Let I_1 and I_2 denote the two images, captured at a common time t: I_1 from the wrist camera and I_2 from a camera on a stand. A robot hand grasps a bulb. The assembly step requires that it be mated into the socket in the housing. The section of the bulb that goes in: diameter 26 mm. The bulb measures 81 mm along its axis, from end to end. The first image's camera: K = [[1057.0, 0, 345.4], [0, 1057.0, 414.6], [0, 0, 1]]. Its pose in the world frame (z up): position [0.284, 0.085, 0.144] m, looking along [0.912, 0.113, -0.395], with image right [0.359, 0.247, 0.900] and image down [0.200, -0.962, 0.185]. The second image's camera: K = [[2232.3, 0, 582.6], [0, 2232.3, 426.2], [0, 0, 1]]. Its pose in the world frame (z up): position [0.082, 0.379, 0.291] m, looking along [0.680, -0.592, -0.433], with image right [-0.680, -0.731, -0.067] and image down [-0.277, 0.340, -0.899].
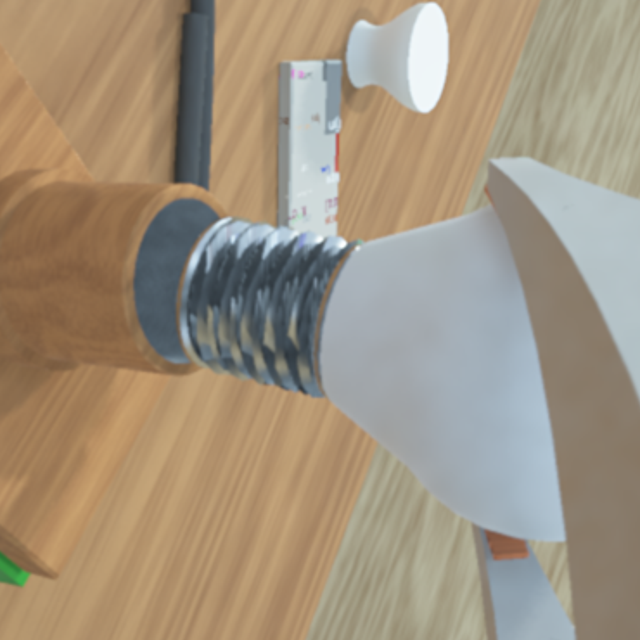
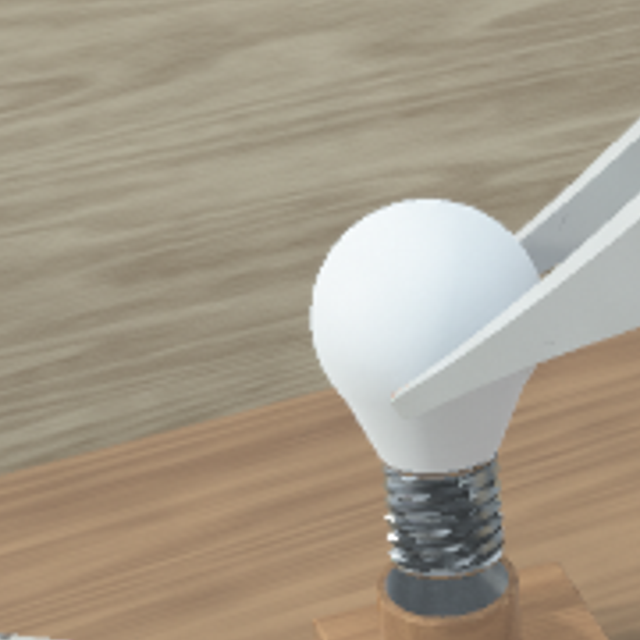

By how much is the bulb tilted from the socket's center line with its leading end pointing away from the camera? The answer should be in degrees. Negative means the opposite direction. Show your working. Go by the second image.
If it were straight, the bulb would be seen about 56° from end-on
It's seen about 64° from end-on
Its tail end leans 64 - 56 = 8° further from the camera, so its leading end points nearer to the camera
So: -8

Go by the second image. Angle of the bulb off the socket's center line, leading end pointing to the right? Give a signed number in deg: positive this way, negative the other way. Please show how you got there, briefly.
Leading end at (447, 556)
50 mm back along its center line: (431, 345)
If it were straight, that would be at (433, 360)
The difference has a component of 0.9 px to the left
At about 4.75 px/mm, that's 0.9 / 4.75 = 0.2 mm
Its tail end leans asin(0.2 / 50) = 0° that way
So: 0

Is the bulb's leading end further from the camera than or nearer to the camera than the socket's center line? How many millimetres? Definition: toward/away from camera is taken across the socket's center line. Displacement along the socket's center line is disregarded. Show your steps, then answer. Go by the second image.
The second image: leading end at (447, 556), socket at (446, 581)
The first image: leading end at (216, 292), socket at (188, 281)
Let g be the gap along the axis, d the offset away from the second image's camera, and s the offset to the right in the second image
s ≈ 0.6 mm
In the second image it looks 5.4 mm out along the axis: 0.82 g + 0.58 d = 5.4
In the first image it looks 1.4 mm across the axis (down is positive): 0.81 d + 0.59 s = 1.4
Solving: g = 5.7 mm, d = 1.3 mm
So: further, 1.3 mm
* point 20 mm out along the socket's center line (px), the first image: (289, 289)
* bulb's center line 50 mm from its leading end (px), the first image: (507, 358)
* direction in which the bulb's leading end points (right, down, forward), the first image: [-0.90, -0.24, 0.38]
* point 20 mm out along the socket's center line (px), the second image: (441, 505)
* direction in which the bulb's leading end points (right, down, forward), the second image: [0.05, 0.92, 0.39]
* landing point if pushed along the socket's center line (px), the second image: (449, 577)
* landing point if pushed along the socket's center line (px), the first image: (188, 290)

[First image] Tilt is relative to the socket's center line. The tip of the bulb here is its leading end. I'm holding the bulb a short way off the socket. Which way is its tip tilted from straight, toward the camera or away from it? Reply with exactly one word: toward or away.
toward

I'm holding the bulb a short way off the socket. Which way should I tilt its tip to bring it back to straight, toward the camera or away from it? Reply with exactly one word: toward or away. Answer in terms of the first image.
away
